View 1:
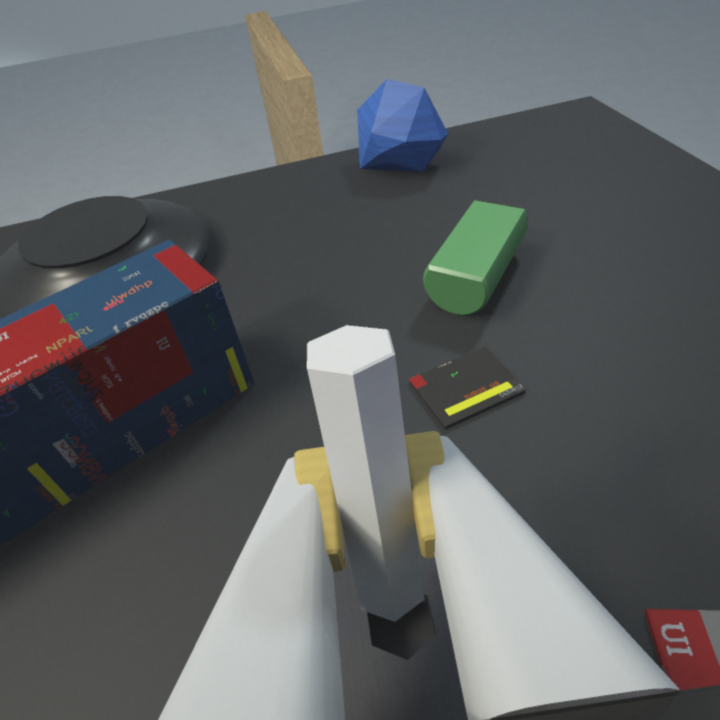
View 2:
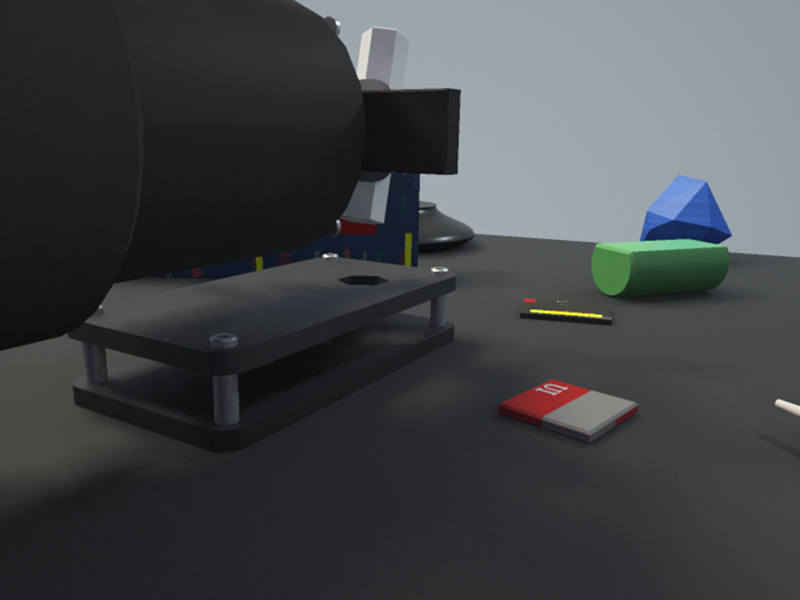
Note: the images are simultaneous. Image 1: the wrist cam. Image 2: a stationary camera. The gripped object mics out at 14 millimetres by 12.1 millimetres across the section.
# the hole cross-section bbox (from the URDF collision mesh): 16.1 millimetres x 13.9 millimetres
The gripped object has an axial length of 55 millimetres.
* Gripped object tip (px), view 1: (390, 589)
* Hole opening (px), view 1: (400, 619)
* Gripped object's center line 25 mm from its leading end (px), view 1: (374, 496)
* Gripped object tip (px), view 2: (360, 220)
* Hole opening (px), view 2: (363, 280)
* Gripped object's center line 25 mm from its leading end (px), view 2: (371, 136)
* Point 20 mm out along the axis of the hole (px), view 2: (363, 212)
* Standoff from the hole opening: 18 mm
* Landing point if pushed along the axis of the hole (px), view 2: (359, 279)
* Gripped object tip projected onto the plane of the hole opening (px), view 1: (394, 621)
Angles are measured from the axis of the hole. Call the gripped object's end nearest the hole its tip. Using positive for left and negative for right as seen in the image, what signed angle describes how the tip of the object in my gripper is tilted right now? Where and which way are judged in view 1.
-2°
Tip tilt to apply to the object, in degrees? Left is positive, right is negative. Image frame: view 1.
+2°
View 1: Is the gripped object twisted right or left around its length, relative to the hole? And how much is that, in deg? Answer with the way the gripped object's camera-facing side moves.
2 degrees left
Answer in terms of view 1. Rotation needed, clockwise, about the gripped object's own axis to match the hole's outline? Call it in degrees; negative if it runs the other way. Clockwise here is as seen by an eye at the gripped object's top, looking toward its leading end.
-2
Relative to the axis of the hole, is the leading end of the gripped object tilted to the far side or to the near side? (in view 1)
Near side
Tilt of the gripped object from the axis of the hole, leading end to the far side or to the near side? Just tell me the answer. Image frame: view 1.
Near side
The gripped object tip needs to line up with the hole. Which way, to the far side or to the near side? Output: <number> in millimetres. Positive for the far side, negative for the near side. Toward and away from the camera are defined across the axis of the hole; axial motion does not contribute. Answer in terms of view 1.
0
